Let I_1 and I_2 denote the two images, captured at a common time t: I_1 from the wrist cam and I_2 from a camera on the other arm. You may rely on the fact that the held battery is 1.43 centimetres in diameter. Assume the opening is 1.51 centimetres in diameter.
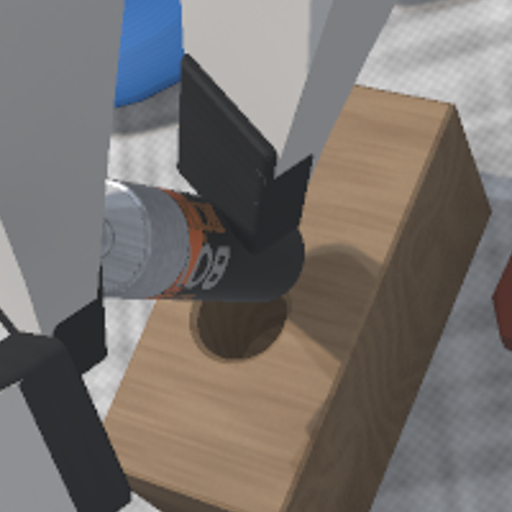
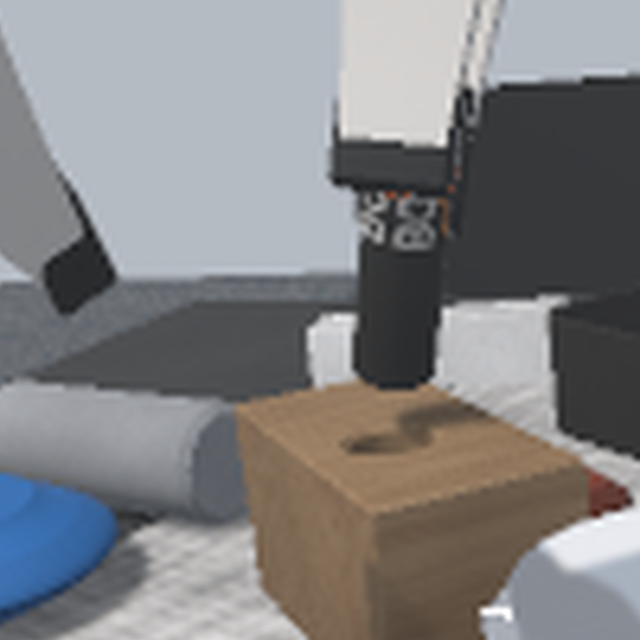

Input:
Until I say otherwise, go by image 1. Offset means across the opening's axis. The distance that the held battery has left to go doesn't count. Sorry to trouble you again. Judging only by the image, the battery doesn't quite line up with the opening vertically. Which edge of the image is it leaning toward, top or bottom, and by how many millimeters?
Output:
Top, 4.4 mm

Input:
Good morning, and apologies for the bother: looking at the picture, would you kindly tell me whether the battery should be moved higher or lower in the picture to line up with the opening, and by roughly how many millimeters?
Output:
Lower, by 4.4 mm

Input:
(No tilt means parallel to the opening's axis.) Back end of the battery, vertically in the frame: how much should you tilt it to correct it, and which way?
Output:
21°, up

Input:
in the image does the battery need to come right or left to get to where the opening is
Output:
left

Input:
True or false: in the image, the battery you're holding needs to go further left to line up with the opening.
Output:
True

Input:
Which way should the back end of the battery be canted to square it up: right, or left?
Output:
It should be canted right.
